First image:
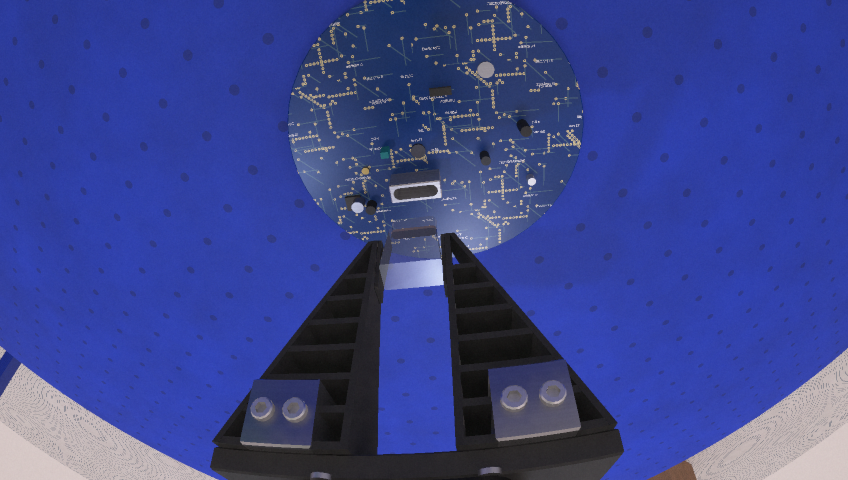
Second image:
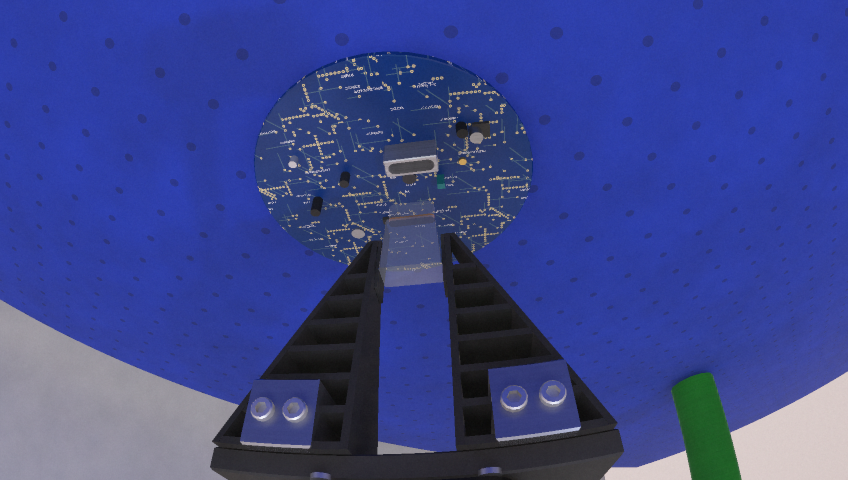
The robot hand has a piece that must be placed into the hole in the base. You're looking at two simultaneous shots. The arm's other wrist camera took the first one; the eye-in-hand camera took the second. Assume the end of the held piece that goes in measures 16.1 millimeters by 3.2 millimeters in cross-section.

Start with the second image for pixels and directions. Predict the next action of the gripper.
It's lined up and straight, so slide it straight in.
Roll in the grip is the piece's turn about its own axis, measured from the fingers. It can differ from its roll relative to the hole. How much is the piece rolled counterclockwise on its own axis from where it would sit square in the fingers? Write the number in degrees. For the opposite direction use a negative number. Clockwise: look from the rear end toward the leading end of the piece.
0
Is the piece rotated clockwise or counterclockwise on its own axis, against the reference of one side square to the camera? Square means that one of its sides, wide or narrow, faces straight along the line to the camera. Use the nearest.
counterclockwise
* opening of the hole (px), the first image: [415, 192]
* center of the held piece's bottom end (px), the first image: [414, 221]
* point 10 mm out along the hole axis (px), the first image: [415, 204]
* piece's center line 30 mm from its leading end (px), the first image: [412, 273]
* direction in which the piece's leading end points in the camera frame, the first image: [0.00, -0.58, 0.82]
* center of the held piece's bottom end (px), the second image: [411, 205]
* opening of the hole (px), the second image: [411, 167]
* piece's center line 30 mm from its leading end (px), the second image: [412, 273]
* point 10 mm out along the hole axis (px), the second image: [411, 183]
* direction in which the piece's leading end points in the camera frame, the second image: [-0.03, -0.75, 0.66]
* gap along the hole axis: 22 mm
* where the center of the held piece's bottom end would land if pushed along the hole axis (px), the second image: [411, 167]
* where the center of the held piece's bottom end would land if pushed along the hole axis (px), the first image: [415, 192]
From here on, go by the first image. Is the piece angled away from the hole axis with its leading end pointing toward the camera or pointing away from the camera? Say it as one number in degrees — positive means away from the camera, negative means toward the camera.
0
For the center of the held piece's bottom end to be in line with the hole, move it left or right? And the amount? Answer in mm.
0 mm
